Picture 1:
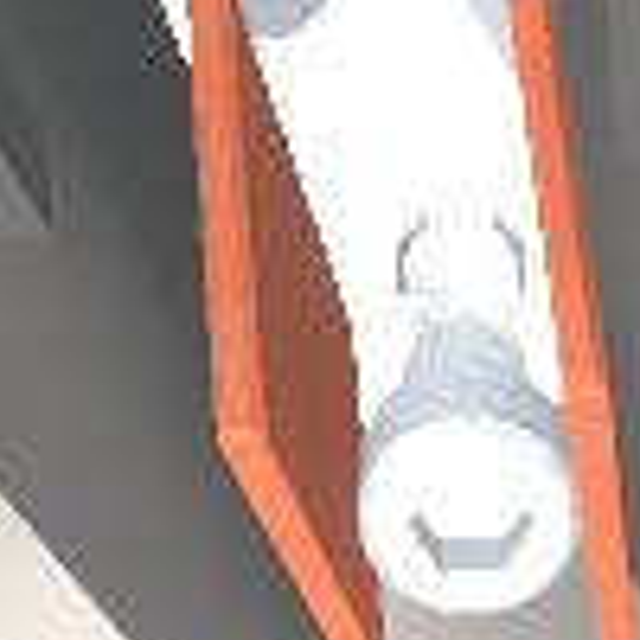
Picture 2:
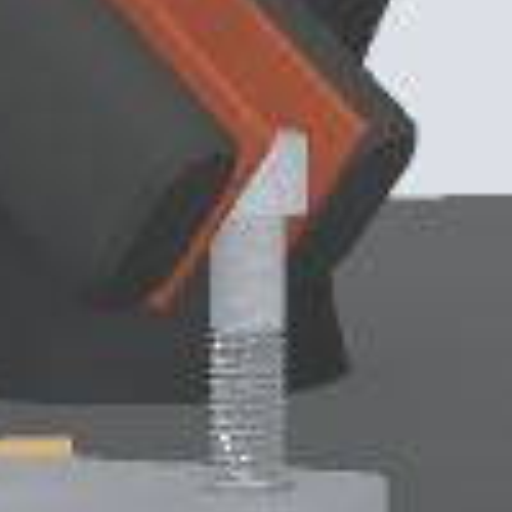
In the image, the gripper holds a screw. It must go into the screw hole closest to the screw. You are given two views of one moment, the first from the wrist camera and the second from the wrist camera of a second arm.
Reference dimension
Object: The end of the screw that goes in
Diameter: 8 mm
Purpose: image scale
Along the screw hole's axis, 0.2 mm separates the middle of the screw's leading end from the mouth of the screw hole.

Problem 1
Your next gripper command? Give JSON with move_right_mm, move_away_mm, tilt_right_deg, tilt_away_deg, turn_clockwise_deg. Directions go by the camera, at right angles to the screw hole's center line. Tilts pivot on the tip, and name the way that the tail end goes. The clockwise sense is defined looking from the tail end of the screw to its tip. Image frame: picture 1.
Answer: {"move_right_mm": 0.0, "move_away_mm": 0.3, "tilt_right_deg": 0, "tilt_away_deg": 0, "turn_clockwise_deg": 0}
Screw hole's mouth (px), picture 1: [461, 270]
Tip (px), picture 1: [461, 267]
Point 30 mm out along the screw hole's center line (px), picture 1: [466, 476]
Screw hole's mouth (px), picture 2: [249, 486]
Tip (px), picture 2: [247, 484]
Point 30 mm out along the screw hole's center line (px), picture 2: [247, 193]
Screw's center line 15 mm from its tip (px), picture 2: [247, 338]
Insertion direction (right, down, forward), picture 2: [0.00, 0.99, 0.10]
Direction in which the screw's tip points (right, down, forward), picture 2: [-0.01, 1.00, 0.10]
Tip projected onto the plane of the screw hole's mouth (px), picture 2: [247, 485]
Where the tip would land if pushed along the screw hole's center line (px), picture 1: [461, 266]
